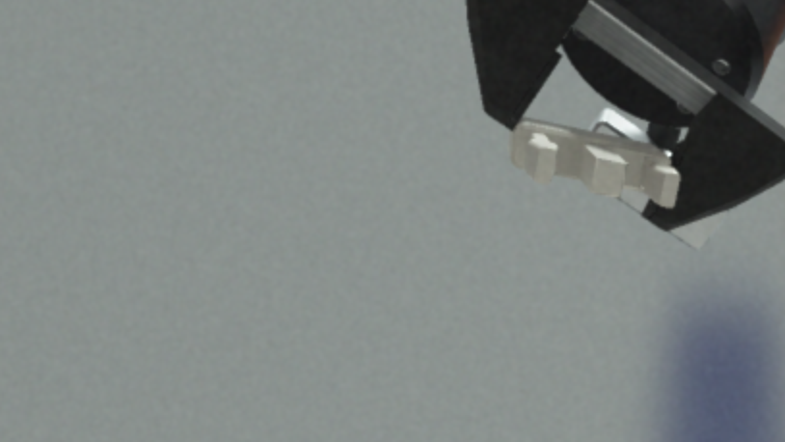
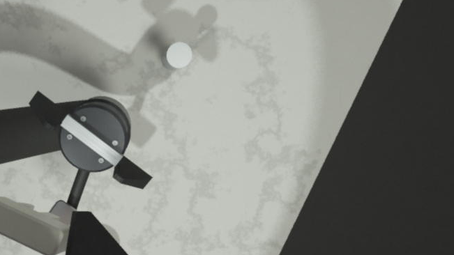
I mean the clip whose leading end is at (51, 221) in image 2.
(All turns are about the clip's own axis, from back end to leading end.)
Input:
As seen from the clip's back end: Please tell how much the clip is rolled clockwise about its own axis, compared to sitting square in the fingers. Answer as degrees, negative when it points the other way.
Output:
22
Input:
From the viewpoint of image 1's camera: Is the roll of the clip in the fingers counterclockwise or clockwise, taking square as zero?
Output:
counterclockwise
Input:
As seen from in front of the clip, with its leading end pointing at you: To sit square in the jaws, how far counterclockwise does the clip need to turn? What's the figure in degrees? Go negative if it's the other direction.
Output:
-22
